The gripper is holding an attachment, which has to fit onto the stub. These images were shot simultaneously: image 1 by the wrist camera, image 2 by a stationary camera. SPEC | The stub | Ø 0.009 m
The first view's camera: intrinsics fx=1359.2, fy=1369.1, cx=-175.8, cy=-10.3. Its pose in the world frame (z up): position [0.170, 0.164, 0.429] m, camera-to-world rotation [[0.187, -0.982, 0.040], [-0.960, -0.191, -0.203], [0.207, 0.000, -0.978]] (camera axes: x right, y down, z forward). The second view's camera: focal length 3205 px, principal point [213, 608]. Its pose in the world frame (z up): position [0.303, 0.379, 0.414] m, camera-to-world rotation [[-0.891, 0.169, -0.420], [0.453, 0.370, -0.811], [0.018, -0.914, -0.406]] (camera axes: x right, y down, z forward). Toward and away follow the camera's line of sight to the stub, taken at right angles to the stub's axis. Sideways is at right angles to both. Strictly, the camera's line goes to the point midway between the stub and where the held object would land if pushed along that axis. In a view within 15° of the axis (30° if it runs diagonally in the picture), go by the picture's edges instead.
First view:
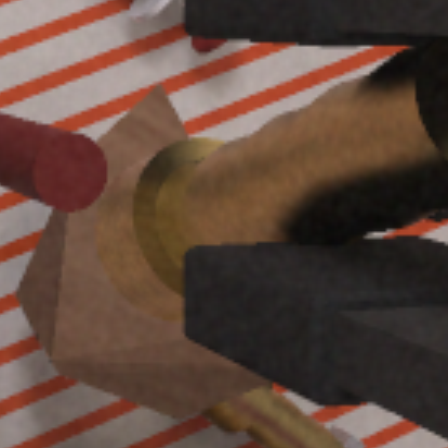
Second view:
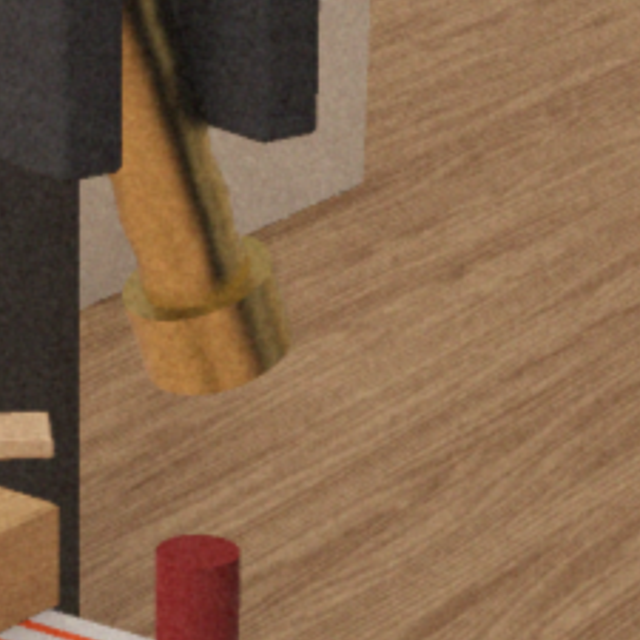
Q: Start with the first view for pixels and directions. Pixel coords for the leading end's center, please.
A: [169, 239]
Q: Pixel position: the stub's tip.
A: [70, 172]
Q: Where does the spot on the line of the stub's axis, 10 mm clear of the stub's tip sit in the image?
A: [106, 184]
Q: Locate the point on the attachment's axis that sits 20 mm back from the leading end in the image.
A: [270, 197]
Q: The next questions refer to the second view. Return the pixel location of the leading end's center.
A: [220, 352]
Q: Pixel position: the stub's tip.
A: [198, 550]
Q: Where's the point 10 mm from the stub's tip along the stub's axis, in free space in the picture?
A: [199, 462]
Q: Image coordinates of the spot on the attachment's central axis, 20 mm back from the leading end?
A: [168, 188]
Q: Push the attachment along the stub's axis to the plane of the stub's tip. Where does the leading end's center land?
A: [216, 536]
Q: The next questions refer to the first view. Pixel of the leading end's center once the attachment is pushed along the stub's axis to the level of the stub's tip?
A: [87, 207]
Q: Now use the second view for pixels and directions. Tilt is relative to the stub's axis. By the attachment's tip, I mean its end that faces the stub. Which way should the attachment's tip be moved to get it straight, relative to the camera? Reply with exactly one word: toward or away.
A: toward
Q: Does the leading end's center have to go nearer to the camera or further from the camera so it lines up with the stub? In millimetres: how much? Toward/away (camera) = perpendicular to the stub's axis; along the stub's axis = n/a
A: 4.0 mm nearer
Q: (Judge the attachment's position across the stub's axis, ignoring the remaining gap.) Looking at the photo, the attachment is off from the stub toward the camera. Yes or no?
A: No
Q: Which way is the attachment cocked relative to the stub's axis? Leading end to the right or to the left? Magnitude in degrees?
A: 16.0 degrees right
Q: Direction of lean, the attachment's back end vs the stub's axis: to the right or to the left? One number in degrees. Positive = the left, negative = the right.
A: +16.0
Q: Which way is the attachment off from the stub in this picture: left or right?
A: right
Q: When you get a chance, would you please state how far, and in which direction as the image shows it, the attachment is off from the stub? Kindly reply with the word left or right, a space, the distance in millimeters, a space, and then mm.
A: right 1.9 mm
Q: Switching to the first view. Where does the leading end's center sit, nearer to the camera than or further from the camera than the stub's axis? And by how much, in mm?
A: 3.3 mm further
